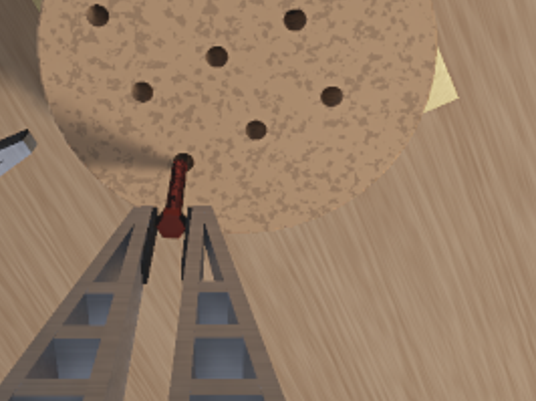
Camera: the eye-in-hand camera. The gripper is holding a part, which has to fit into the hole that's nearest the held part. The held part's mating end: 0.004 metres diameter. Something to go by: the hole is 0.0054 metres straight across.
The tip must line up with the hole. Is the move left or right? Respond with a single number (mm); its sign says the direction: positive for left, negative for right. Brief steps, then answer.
Tip at (179, 165), hole at (183, 162)
Gap along the axis ≈ 0.3 mm
Pushed straight in, it lands at (180, 165)
Its miss has a component of 2.9 px left
Scale that way ≈ 3.96 px/mm
Offset = 2.9 / 3.96 = 0.7 mm
Final answer: -0.7

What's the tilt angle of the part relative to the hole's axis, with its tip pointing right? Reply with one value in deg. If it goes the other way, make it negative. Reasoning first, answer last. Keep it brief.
Tip at (179, 165)
20 mm back along its center line: (173, 213)
If it were straight, that would be at (171, 208)
The difference has a component of 2.6 px right
At about 4.49 px/mm, that's 2.6 / 4.49 = 0.6 mm
Its back end leans asin(0.6 / 20) = 2° that way, so its tip points left
Final answer: -2

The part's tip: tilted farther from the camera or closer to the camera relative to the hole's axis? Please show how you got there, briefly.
Tip at (179, 165)
20 mm back along its center line: (173, 213)
If it were straight, that would be at (171, 208)
The difference has a component of 4.7 px farther from the camera
At about 3.87 px/mm, that's 4.7 / 3.87 = 1.2 mm
Its back end leans asin(1.2 / 20) = 3° that way, so its tip points closer to the camera
Final answer: closer

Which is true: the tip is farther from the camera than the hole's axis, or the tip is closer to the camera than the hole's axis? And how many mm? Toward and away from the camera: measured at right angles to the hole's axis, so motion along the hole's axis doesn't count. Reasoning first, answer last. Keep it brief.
Tip at (179, 165), hole at (183, 162)
Gap along the axis ≈ 0.3 mm
Pushed straight in, it lands at (180, 165)
Its miss has a component of 3.6 px farther from the camera
Scale that way ≈ 3.52 px/mm
Offset = 3.6 / 3.52 = 1.0 mm
Final answer: farther, 1.0 mm
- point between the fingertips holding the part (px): (173, 215)
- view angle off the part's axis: 32 deg
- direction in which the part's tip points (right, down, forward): [0.01, -0.40, 0.92]
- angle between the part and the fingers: 3 deg
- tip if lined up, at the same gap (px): (183, 162)
